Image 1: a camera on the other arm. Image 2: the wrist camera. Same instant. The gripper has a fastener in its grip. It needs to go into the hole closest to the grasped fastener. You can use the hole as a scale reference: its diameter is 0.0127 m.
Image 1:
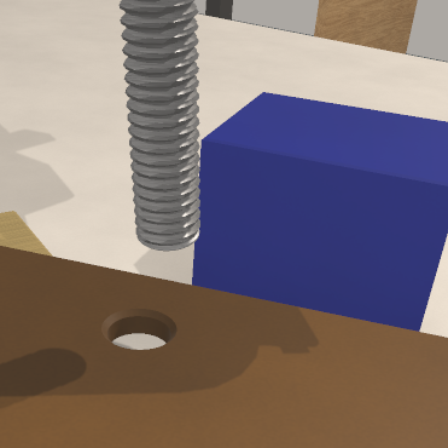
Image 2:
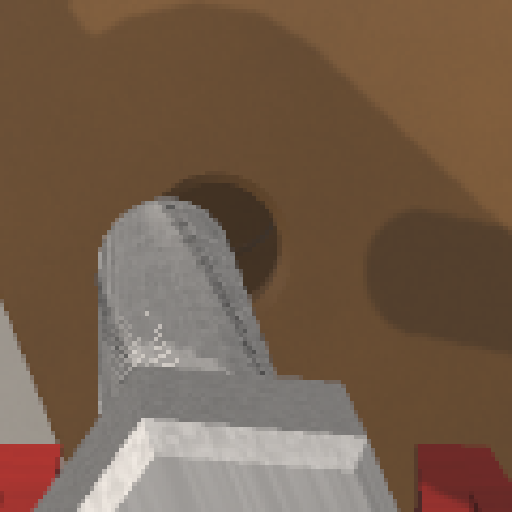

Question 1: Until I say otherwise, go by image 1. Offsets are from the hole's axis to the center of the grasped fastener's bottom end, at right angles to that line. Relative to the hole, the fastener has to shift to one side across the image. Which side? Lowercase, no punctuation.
left
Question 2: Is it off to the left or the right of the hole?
right
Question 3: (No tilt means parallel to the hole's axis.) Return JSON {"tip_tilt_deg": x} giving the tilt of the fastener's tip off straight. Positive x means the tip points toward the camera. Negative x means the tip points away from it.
{"tip_tilt_deg": -5}
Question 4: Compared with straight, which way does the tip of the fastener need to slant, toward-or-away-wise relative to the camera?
Toward the camera
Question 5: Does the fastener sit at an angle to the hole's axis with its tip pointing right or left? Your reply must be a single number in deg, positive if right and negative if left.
4
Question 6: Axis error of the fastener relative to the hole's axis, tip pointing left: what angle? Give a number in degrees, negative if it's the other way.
-4
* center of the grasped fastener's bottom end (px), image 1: [168, 235]
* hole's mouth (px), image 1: [139, 328]
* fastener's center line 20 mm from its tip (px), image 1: [163, 129]
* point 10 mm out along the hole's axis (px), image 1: [140, 284]
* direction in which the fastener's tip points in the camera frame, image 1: [0.03, 0.76, 0.65]
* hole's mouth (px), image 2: [215, 251]
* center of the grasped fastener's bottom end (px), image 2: [164, 265]
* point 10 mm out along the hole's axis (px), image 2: [211, 277]
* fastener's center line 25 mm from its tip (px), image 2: [179, 348]
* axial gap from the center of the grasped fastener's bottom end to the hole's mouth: 20 mm
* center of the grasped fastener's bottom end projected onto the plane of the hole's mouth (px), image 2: [178, 215]
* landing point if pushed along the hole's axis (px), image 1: [164, 328]
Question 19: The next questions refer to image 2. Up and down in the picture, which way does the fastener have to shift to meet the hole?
Down
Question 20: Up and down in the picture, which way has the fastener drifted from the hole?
Up
